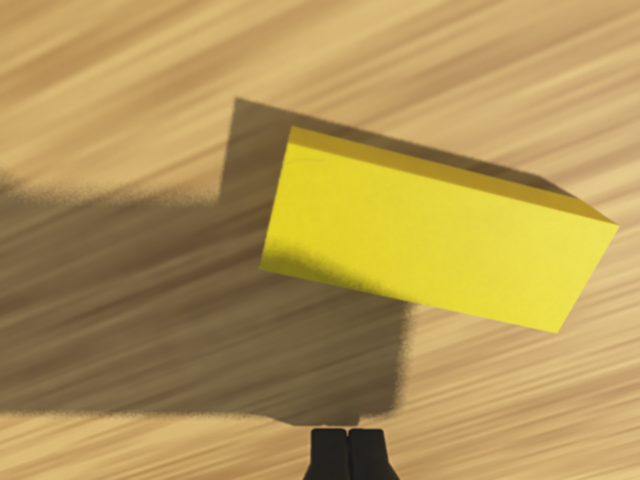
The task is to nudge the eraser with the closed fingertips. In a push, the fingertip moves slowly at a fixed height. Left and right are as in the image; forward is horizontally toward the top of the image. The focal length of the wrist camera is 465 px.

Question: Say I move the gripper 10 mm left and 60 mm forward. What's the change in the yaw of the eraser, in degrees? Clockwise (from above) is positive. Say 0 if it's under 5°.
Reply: 28
